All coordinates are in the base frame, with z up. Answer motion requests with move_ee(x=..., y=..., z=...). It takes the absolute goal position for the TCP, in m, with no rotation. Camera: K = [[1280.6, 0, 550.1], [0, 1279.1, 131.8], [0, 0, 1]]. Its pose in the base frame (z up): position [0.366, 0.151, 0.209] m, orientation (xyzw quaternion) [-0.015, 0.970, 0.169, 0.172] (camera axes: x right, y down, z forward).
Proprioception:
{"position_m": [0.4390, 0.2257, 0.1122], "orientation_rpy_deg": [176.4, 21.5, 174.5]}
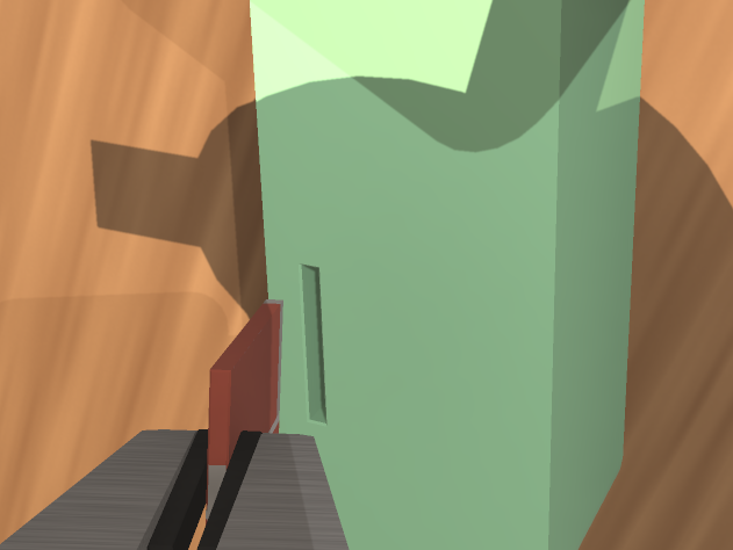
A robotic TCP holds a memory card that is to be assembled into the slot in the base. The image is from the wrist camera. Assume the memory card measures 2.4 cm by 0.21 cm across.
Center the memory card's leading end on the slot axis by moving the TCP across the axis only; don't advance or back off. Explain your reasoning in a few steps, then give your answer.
Now at [0.4390, 0.2257, 0.1122]
Move by [0.0047, 0.0035, 0.0000]
x: 0.4390 + 0.0047 = 0.4437
y: 0.2257 + 0.0035 = 0.2292
z: 0.1122 + 0.0000 = 0.1122
Final answer: move_ee(x=0.4437, y=0.2292, z=0.1122)
